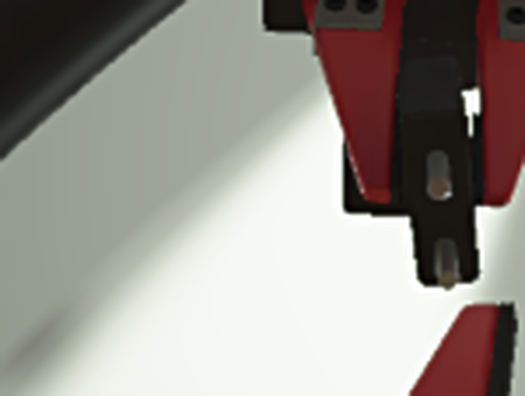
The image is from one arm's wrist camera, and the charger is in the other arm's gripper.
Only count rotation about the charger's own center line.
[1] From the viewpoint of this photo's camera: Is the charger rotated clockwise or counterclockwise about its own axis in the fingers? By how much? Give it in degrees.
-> counterclockwise, 8°
